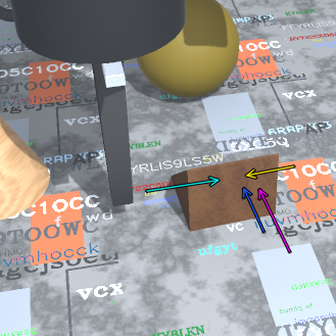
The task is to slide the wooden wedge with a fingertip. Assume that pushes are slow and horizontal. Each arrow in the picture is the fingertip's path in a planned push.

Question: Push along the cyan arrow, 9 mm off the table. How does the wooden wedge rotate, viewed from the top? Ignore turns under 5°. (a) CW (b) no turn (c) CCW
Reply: a
